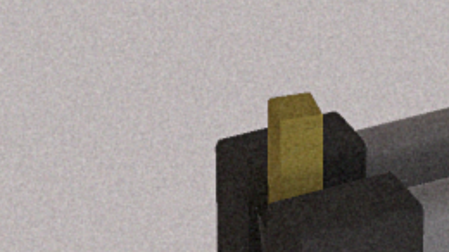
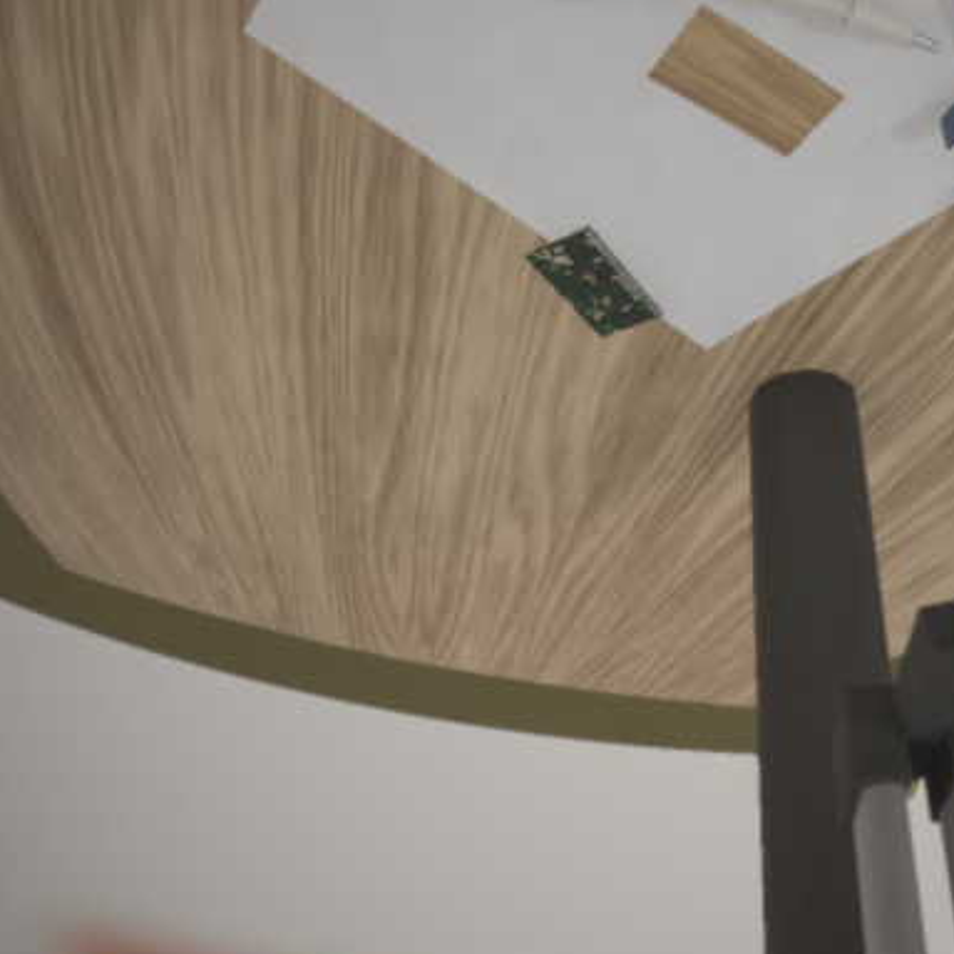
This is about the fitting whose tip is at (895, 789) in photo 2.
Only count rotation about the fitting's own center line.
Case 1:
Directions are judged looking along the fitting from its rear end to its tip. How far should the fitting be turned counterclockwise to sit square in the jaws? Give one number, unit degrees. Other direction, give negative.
-9
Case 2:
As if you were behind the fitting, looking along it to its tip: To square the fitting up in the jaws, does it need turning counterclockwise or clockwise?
Clockwise
